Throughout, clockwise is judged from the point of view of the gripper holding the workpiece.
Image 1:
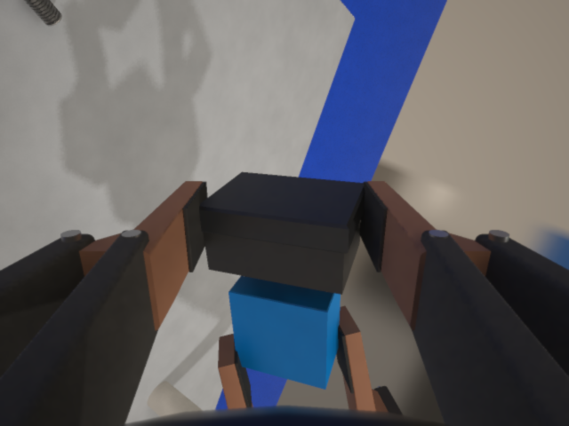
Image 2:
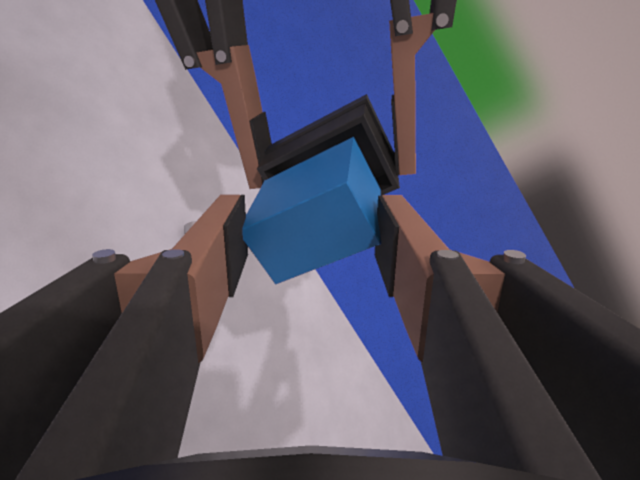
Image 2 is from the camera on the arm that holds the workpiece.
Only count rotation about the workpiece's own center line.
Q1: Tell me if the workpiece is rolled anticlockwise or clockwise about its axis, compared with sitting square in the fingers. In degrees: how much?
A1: anticlockwise, 30 degrees
